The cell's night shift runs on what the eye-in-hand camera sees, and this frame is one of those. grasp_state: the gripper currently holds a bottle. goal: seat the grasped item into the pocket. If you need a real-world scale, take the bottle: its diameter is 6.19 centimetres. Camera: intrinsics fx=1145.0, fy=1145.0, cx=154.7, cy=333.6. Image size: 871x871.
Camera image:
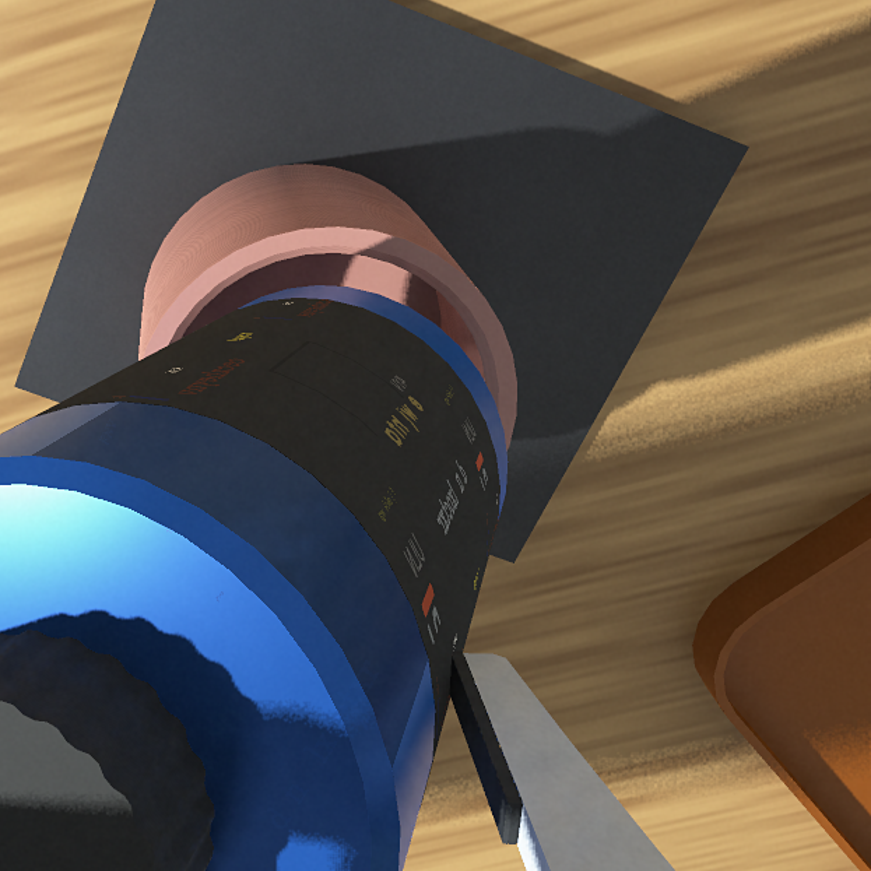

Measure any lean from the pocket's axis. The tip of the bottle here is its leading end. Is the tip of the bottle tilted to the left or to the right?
The tip is tilted to the right.
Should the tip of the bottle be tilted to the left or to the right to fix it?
The tip should be tilted to the left.
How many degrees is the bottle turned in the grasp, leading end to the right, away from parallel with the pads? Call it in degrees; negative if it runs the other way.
20
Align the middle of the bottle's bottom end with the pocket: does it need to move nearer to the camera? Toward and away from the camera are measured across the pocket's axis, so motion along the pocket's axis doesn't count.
No
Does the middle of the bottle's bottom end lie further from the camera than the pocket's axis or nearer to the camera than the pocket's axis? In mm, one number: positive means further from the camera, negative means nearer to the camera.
-1.6
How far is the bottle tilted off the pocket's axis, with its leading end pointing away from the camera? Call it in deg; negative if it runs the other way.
15
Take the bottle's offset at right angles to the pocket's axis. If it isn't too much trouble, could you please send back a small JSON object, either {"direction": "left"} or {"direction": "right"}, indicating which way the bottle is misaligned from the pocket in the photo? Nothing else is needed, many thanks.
{"direction": "left"}
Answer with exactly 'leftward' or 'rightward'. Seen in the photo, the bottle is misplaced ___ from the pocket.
leftward
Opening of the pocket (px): (324, 412)
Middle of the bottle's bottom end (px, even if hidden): (329, 453)
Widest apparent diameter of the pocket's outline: 327 px
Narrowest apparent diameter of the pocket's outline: 294 px
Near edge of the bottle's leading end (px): (296, 297)
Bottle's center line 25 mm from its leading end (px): (294, 496)
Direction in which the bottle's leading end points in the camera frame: [0.36, -0.18, 0.91]
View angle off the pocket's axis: 25 degrees
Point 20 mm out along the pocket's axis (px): (338, 456)
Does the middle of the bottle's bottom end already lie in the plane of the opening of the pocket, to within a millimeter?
No
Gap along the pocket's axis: 21.0 mm
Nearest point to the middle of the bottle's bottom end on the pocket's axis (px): (339, 459)
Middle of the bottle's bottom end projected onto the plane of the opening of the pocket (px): (316, 406)
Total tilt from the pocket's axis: 22 degrees
